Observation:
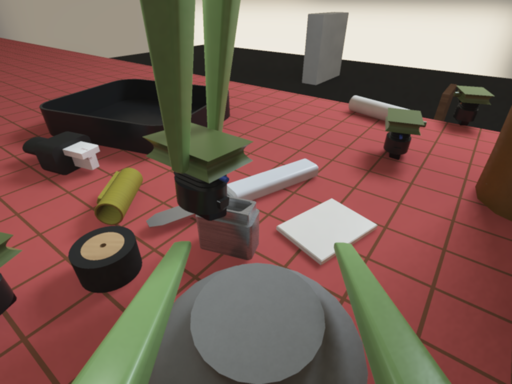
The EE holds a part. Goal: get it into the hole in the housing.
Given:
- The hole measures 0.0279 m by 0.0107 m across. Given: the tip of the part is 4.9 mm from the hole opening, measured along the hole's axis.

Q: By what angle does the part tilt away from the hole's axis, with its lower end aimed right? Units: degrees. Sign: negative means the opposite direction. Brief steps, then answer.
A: Lower end at (202, 210)
30 mm back along its center line: (199, 160)
If it were straight, that would be at (196, 161)
The difference has a component of 2.7 px right
At about 2.05 px/mm, that's 2.7 / 2.05 = 1.3 mm
Its rear end leans asin(1.3 / 30) = 2° that way, so its lower end points left
=> -2
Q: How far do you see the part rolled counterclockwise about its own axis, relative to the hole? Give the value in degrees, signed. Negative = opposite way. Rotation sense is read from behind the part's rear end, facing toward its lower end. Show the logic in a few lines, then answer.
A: Across its lower end, its midline runs from (196, 214) to (208, 207)
Matched to the hole, that would run from (198, 215) to (206, 206)
So it's rolled about 18° clockwise
=> -18
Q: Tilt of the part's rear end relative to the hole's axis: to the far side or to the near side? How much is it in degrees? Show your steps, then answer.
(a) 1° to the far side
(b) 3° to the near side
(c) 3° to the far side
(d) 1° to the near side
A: If it were straight, the part would be seen about 54° from end-on
It's seen about 57° from end-on
Its rear end leans 57 - 54 = 3° to the far side, so its lower end points to the near side
=> c
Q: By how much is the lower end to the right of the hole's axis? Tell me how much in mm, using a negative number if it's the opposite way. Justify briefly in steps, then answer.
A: Lower end at (202, 210), hole at (227, 203)
Gap along the axis ≈ 4.9 mm
Pushed straight in, it lands at (203, 217)
Its miss has a component of 24.9 px left
Scale that way ≈ 1.75 px/mm
Offset = 24.9 / 1.75 = 14.2 mm
=> -14.2
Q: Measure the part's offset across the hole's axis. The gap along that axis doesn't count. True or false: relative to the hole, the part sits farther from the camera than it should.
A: False
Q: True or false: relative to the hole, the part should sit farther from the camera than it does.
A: True
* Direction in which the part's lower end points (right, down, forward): [-0.04, 0.86, 0.51]
